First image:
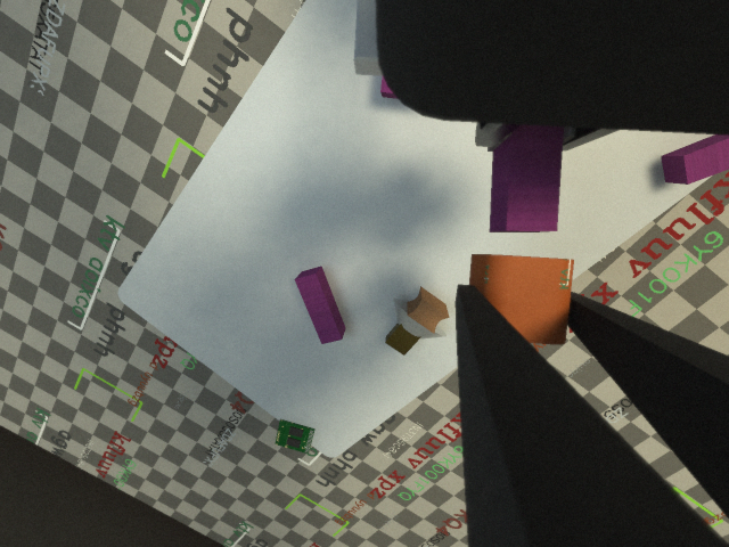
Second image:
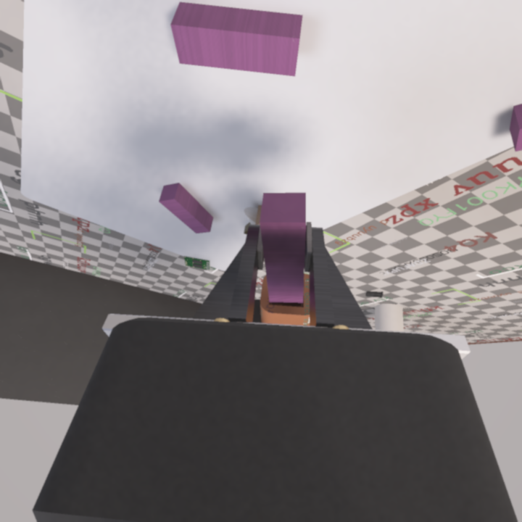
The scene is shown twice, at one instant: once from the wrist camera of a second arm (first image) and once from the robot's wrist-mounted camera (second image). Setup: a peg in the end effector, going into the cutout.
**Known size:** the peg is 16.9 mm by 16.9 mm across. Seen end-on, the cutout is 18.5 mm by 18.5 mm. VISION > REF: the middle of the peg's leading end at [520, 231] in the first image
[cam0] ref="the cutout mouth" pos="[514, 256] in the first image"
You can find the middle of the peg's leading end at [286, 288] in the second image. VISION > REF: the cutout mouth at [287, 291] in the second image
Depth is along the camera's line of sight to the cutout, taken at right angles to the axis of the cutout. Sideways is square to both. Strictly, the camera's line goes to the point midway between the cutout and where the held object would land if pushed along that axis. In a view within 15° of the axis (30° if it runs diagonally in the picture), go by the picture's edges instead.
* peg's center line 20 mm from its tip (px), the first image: [523, 175]
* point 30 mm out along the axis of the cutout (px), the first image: [522, 175]
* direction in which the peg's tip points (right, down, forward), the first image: [0.00, 0.99, 0.10]
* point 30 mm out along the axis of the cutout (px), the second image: [289, 255]
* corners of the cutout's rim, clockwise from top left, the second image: [271, 277], [304, 279], [303, 307], [268, 304]
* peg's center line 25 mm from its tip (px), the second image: [285, 257]
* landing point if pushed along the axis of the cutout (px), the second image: [286, 297]
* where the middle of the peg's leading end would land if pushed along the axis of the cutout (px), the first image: [518, 256]

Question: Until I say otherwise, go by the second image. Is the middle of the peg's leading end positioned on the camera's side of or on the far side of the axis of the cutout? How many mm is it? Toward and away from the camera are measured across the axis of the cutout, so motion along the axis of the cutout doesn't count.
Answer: 4.0 mm to the camera's side

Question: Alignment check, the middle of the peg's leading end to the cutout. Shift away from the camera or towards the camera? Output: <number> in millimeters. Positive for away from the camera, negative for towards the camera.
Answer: 4.0

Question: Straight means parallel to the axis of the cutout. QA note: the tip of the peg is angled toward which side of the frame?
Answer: Right

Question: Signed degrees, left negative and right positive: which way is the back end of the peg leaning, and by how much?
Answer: -3°

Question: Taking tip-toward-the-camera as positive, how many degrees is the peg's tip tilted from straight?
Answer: -2 degrees

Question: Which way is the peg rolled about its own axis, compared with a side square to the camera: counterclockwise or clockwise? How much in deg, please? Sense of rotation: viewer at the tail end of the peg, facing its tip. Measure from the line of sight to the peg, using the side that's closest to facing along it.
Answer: 4° clockwise

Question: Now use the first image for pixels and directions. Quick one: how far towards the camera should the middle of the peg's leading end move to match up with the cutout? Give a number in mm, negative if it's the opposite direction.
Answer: -3.9

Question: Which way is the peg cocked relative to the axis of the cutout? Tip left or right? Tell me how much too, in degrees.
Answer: 2° right

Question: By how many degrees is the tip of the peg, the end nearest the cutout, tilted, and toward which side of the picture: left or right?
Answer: 2° to the right
